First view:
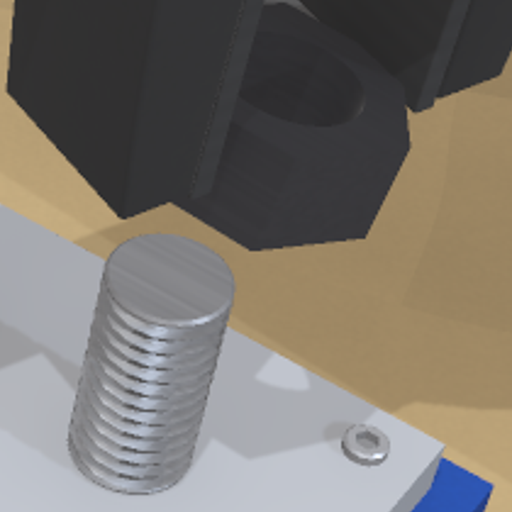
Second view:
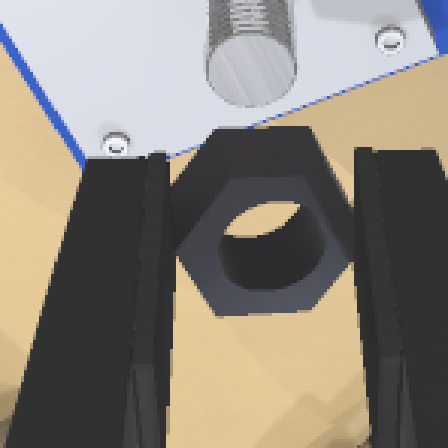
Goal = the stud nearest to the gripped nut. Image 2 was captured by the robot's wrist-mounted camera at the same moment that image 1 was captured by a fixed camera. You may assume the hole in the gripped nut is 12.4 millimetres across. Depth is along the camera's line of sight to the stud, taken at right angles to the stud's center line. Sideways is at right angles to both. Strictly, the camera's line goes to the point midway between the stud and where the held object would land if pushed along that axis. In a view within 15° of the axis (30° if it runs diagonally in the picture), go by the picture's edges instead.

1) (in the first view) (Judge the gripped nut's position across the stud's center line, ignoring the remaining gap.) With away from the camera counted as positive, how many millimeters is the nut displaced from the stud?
-4.1 mm
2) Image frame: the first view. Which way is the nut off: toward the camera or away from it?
Toward the camera, 4.1 mm.
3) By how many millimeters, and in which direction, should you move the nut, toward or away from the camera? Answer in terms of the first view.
4.1 mm away from the camera
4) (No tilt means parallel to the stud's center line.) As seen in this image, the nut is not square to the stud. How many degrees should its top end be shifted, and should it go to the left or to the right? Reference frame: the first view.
8 degrees, to the left
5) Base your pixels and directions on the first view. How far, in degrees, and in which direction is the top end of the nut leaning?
8° to the right
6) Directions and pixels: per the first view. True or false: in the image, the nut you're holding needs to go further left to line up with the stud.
True
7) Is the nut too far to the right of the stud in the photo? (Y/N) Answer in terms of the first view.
Y
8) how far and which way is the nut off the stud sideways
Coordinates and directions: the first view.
4.2 mm right
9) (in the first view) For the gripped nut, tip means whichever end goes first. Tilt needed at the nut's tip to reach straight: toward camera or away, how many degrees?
Away, 8°
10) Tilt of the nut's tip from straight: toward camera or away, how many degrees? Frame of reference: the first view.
Toward, 8°
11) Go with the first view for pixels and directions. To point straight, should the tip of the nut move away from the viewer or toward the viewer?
away
